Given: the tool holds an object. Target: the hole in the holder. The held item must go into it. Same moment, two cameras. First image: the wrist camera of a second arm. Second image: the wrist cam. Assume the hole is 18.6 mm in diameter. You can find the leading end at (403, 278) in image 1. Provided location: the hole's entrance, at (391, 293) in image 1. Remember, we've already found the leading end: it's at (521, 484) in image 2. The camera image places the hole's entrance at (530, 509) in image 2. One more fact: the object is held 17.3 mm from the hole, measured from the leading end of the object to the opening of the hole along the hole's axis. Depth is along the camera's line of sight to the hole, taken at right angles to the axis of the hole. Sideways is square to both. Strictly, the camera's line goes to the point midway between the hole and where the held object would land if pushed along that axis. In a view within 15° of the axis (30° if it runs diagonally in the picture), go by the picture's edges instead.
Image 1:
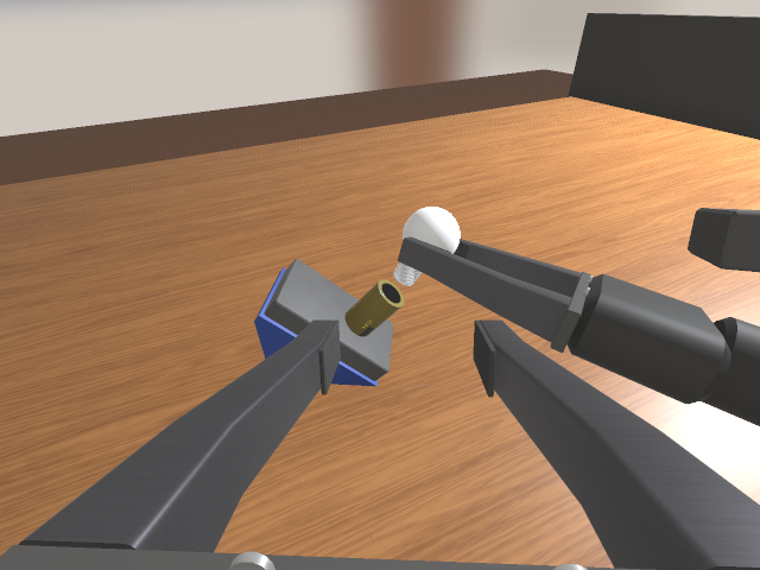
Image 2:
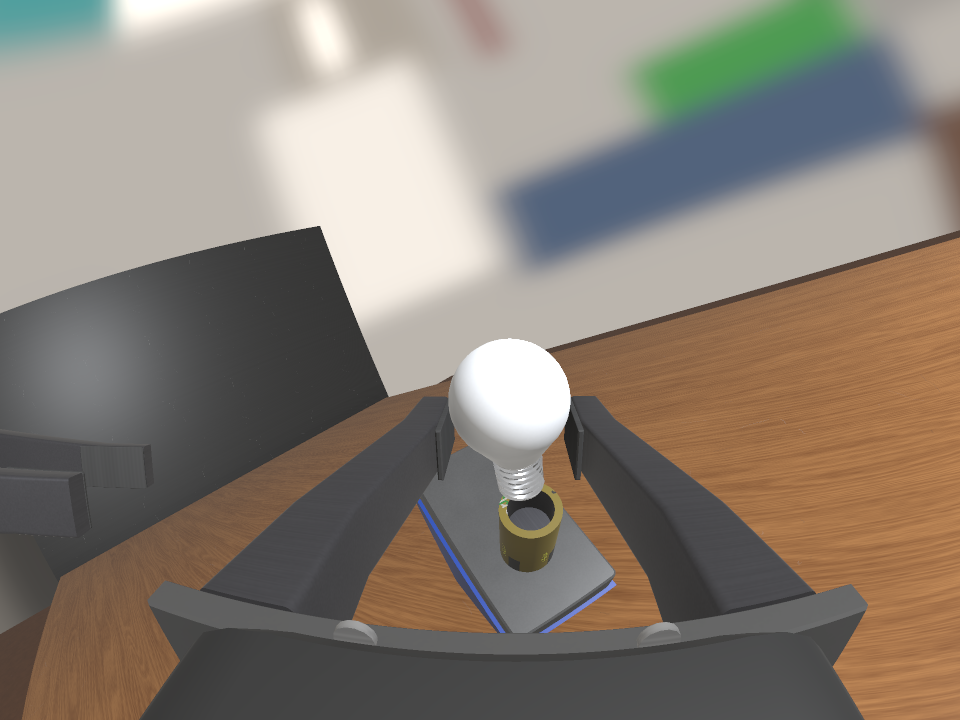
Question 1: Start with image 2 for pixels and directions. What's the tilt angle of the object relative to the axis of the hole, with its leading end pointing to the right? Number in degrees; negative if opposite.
7
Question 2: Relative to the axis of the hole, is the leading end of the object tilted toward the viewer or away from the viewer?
toward
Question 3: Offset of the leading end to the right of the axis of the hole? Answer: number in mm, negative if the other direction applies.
-4
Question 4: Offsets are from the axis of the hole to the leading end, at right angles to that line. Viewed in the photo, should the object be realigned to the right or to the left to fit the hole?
Right
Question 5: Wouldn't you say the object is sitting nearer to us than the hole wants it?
No
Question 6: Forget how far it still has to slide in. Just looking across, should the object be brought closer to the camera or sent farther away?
closer
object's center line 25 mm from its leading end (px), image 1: (420, 251)
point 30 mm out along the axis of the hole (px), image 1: (419, 268)
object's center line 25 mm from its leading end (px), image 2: (514, 433)
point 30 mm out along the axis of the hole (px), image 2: (534, 469)
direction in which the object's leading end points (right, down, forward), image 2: [0.15, 0.83, 0.53]
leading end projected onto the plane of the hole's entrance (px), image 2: (520, 505)
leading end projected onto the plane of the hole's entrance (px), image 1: (387, 292)
